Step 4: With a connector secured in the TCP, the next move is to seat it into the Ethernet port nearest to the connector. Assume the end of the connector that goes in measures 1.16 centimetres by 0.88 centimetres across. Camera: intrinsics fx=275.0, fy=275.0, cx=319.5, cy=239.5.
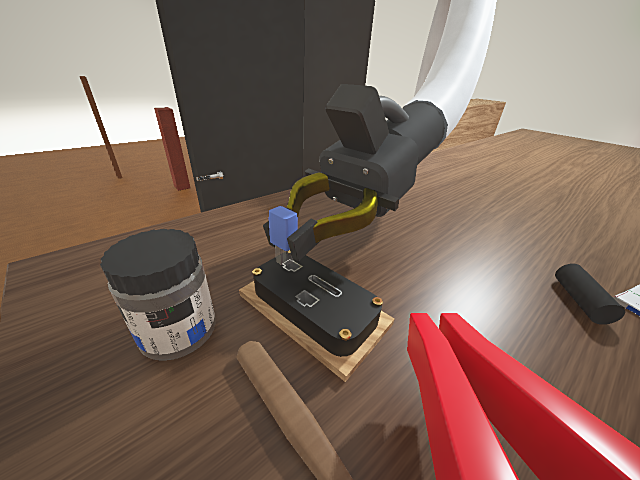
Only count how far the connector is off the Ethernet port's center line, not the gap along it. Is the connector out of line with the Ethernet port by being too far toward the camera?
Yes
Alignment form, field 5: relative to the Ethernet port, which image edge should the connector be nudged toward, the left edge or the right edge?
Right edge
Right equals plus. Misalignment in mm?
-6 mm
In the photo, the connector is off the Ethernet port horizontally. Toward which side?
The left side
